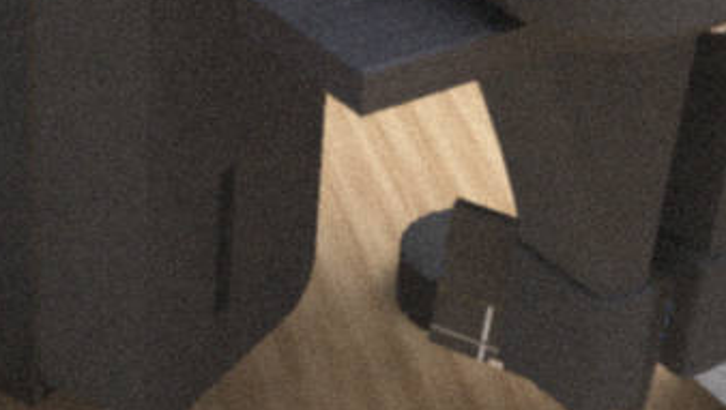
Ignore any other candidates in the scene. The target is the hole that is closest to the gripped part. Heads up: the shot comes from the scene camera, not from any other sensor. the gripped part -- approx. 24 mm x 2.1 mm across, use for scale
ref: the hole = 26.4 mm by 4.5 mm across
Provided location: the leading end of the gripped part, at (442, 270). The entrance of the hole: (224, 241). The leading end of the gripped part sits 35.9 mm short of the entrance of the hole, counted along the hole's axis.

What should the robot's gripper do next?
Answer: Tilt the gripped part's tail end 6 degrees toward the viewer, pivoting on its leading end. Shift the gripped part 7.4 mm toward the bottom of the picture and 4.9 mm away from the viewer. Then push it straight in.
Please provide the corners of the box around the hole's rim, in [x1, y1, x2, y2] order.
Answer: [213, 161, 235, 319]
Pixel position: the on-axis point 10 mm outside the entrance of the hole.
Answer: (281, 263)
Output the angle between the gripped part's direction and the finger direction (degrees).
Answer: 93 degrees
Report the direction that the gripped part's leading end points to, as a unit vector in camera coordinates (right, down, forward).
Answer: [-0.88, -0.31, 0.36]
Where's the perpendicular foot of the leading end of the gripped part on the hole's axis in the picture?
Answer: (435, 323)
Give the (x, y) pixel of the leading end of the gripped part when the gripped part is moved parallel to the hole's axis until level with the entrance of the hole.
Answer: (228, 190)
